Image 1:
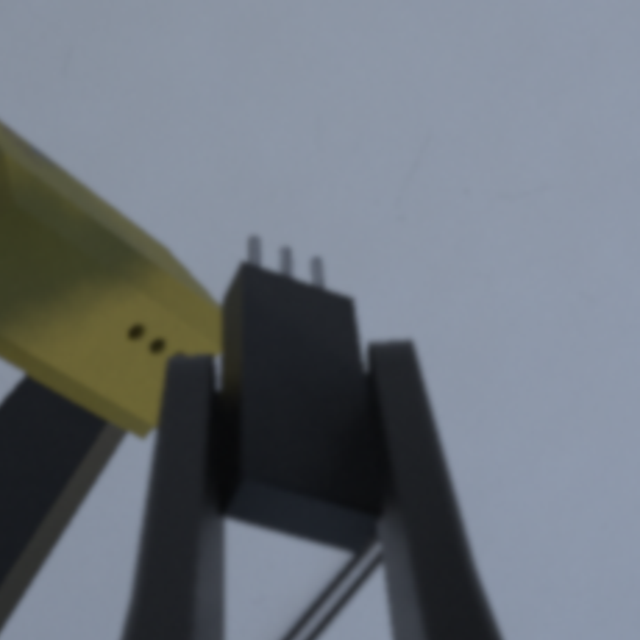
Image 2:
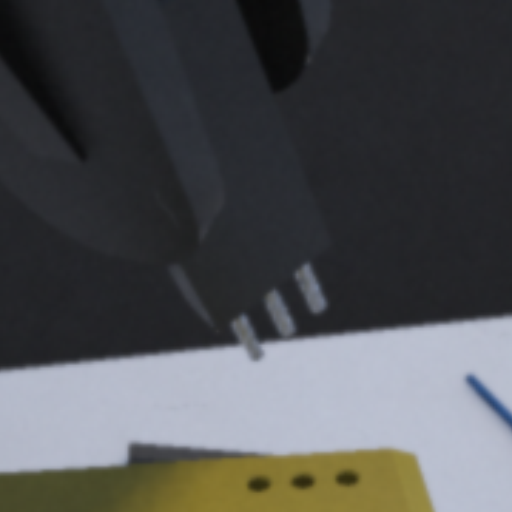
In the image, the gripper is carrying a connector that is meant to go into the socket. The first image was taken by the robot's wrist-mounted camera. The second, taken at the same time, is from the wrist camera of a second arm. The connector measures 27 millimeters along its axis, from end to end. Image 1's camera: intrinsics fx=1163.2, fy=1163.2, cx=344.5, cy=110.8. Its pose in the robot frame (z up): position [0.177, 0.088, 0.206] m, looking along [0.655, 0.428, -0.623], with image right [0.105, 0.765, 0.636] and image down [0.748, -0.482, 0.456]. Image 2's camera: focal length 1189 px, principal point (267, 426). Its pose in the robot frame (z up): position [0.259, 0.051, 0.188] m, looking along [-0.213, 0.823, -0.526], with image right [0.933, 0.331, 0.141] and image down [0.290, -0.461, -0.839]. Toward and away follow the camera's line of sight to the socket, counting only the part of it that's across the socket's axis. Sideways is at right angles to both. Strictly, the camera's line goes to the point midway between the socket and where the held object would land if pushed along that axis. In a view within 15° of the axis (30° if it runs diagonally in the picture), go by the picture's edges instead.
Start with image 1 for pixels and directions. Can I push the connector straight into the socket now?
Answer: Not yet. Tilt the connector's tail end 23.9° right and 17.0° to the far side, pivoting on its leading end. Twist it 26.9° clockwise, as seen from its tail end. Move the connector 11.8 mm left and 1.0 mm to the far side. Then slide it straight in.
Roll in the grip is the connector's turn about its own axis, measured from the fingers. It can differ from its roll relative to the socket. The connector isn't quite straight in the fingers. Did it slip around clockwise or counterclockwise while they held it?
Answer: It slipped around clockwise, 26.5 degrees.
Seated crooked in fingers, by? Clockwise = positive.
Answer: +26.5°
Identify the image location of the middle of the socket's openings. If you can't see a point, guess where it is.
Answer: (157, 346)
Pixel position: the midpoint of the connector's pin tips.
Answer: (285, 251)
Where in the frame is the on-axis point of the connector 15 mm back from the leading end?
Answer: (293, 380)
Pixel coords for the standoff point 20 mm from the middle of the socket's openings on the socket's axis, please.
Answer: (295, 516)
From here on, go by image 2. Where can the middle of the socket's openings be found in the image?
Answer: (302, 480)
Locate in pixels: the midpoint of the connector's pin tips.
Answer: (287, 330)
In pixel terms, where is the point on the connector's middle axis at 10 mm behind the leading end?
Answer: (238, 230)
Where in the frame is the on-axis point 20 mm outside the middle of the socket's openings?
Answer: (302, 142)
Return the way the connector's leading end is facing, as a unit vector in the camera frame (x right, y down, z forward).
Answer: [0.29, 0.50, 0.81]
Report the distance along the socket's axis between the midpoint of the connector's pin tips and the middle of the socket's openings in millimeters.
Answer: 3.2 mm
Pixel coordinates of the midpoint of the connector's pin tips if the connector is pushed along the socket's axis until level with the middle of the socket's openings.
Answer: (287, 373)
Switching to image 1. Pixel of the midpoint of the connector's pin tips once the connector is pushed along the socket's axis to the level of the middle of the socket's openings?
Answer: (264, 231)
